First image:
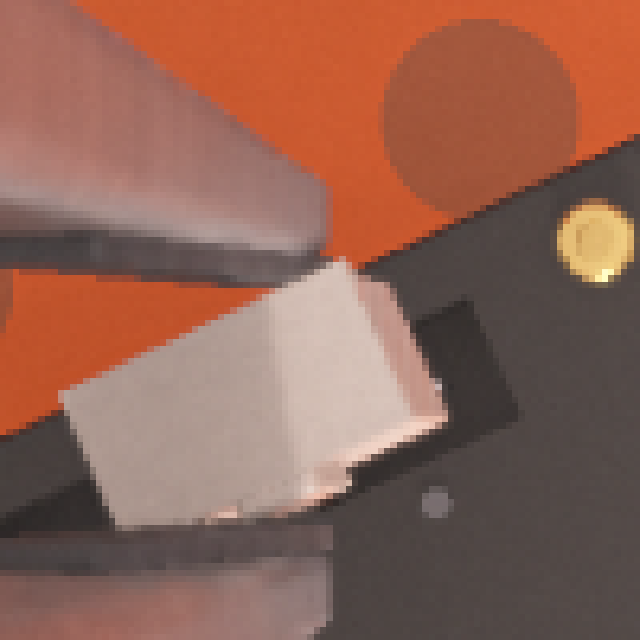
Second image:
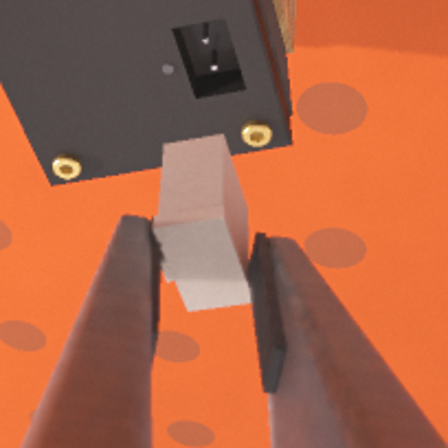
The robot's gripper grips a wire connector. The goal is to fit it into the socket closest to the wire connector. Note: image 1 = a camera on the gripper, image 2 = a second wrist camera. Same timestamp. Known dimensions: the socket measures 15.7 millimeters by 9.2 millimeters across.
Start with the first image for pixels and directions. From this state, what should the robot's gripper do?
It's lined up and straight, so slide it straight in.
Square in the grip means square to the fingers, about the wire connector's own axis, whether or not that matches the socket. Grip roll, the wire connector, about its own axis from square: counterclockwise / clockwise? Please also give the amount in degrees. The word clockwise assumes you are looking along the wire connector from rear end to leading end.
25° counterclockwise
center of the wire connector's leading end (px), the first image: (303, 406)
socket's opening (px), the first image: (392, 405)
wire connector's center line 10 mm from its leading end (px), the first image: (261, 406)
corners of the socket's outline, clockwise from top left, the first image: (263, 391), (467, 295), (523, 418), (318, 513)
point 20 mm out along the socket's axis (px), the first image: (329, 405)
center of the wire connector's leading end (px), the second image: (207, 175)
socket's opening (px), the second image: (209, 59)
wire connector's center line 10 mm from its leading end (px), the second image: (205, 230)
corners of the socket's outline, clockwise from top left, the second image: (171, 28), (225, 17), (246, 89), (195, 99)
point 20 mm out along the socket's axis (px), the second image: (207, 142)
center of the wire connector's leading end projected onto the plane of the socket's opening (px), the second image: (209, 59)
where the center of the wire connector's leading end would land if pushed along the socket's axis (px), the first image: (391, 405)
